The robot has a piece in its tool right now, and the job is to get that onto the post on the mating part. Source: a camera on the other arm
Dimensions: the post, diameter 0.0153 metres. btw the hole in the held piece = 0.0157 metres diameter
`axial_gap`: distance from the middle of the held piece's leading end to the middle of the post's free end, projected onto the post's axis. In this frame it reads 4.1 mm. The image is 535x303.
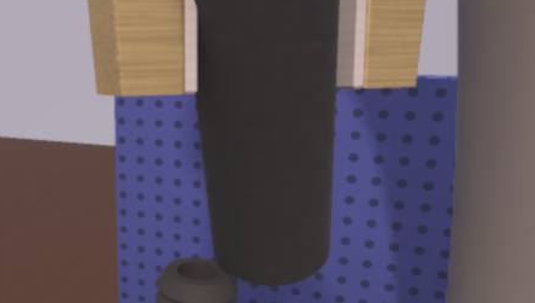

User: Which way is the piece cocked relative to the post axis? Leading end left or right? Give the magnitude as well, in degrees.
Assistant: Right, 7 degrees
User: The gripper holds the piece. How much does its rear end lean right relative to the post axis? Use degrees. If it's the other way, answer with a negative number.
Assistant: -7
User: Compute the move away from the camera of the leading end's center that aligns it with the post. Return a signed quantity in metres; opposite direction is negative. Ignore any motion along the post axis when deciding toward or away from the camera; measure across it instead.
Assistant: -0.0065
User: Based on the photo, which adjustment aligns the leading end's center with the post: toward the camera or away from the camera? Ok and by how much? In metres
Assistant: Toward, 0.0065 m
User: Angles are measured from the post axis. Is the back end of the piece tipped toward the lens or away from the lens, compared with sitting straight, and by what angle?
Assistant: Toward the lens, 22°
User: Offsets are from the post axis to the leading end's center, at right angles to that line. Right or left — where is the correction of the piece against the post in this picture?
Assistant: Left
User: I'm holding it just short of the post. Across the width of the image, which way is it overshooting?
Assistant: To the right.
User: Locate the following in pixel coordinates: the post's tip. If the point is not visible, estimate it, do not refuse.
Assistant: (197, 270)
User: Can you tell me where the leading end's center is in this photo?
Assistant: (269, 244)
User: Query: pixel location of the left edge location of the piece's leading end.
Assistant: (212, 243)
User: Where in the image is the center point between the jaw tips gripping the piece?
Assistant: (253, 90)
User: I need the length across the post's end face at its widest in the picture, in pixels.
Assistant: 65 px
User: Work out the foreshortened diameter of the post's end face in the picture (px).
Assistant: 28 px
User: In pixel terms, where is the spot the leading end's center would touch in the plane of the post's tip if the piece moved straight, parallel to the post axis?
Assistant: (267, 264)
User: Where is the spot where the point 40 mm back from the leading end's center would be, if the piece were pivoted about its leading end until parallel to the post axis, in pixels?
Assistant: (291, 28)
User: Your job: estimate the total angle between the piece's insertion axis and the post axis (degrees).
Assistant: 23 degrees
